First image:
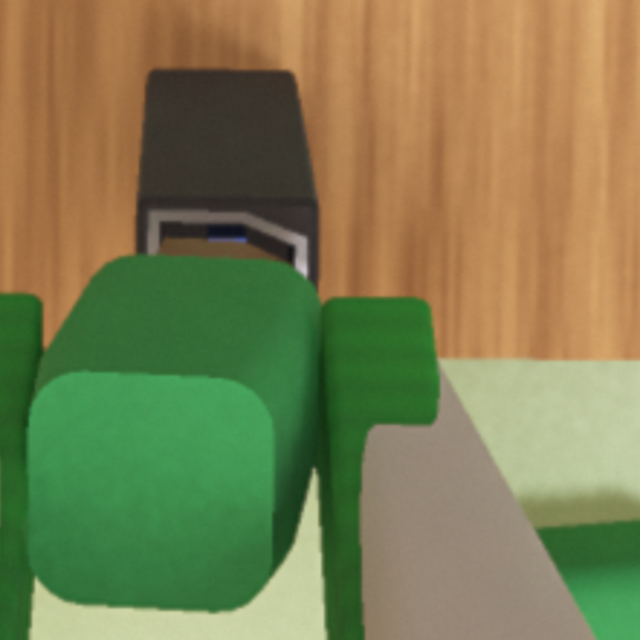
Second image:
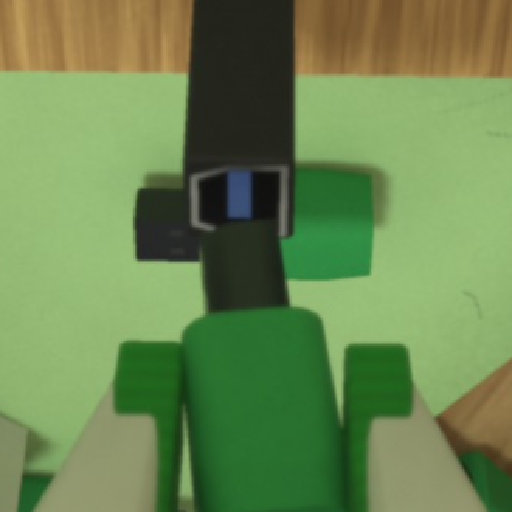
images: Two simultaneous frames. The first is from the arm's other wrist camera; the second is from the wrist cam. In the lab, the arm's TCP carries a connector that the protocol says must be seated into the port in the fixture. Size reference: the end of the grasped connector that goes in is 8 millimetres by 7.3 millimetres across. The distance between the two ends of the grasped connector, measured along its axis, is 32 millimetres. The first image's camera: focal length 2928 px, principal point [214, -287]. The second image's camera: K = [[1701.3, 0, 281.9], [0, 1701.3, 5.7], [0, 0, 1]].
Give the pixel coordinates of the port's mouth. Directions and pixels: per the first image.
[226, 295]

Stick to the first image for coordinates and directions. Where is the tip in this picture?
[228, 309]

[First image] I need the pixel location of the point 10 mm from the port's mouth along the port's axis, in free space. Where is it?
[228, 345]

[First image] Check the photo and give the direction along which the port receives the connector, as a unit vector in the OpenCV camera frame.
[-0.01, -0.07, 1.00]

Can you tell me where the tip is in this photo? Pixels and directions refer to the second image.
[237, 248]

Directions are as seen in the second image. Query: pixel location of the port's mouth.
[239, 201]

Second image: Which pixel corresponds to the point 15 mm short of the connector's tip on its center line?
[255, 377]

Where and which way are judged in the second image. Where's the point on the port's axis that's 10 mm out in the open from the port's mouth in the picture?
[236, 280]

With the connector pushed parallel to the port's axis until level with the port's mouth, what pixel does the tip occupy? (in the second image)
[238, 206]

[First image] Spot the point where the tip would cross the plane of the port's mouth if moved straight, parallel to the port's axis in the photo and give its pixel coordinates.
[227, 283]

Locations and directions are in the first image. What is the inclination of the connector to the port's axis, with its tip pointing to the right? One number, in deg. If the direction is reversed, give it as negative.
7.2

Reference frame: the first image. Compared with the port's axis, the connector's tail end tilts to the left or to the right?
Left

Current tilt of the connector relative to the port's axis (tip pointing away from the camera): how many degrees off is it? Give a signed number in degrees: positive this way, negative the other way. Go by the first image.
0.9

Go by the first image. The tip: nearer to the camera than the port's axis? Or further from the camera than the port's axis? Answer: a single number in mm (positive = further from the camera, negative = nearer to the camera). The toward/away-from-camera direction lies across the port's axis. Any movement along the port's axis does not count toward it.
-1

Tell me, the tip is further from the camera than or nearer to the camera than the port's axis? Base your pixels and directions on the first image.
Nearer
